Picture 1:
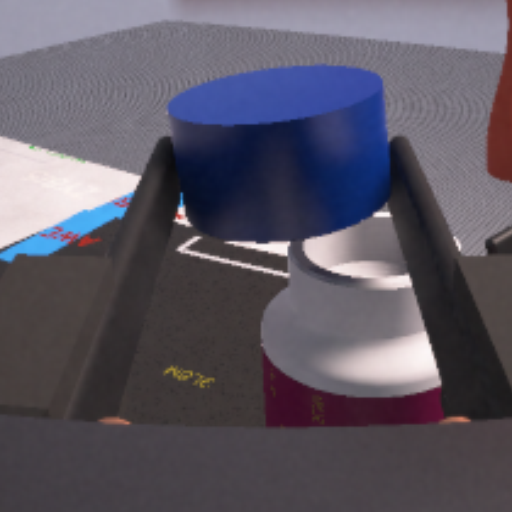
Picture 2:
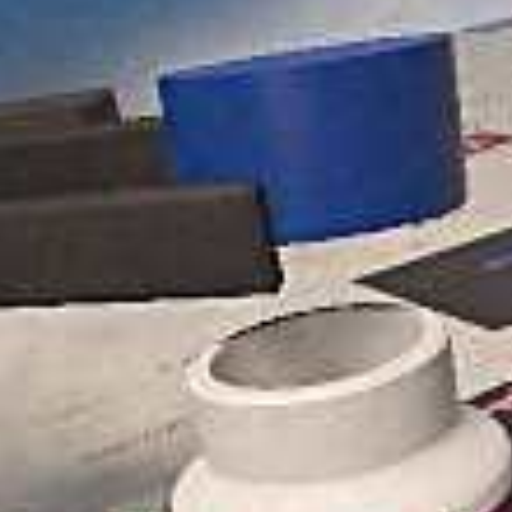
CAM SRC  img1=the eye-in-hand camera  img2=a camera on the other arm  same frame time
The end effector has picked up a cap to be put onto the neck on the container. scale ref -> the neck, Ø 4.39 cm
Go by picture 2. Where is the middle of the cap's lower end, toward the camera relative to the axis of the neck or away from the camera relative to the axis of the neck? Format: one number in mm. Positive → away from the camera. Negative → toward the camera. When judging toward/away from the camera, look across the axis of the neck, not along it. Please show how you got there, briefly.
Picture 2: lower end at [326, 216], neck at [316, 346]
Picture 1: lower end at [288, 198], neck at [374, 244]
Let g be the gap along the axis, d the offset away from picture 2's camera, and s the offset to the right in picture 2
s ≈ 5.7 mm
In picture 2 it looks 21.6 mm out along the axis: 0.95 g + 0.32 d = 21.6
In picture 1 it looks -20.7 mm across the axis (right is positive): -0.81 d - 0.59 s = -20.7
Solving: g = 15.5 mm, d = 21.4 mm
Answer: +21.4

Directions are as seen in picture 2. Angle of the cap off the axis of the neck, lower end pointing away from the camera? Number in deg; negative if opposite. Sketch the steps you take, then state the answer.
If it were straight, the cap would be seen about 77° from end-on
It's seen about 81° from end-on
Its tail end leans 81 - 77 = 4° away from the camera, so its lower end points toward the camera
Answer: -4

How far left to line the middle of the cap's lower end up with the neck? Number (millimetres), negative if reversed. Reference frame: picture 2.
+5.7
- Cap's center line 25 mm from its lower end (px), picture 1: [275, 96]
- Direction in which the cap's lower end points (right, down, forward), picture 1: [0.12, 0.96, 0.27]
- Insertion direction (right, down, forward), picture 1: [0.03, 0.96, 0.27]
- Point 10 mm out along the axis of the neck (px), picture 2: [304, 288]
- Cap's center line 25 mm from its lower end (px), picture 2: [305, 63]
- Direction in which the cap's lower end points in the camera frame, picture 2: [0.14, 0.91, 0.39]
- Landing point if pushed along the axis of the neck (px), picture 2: [341, 302]
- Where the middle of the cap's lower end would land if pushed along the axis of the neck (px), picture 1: [289, 256]
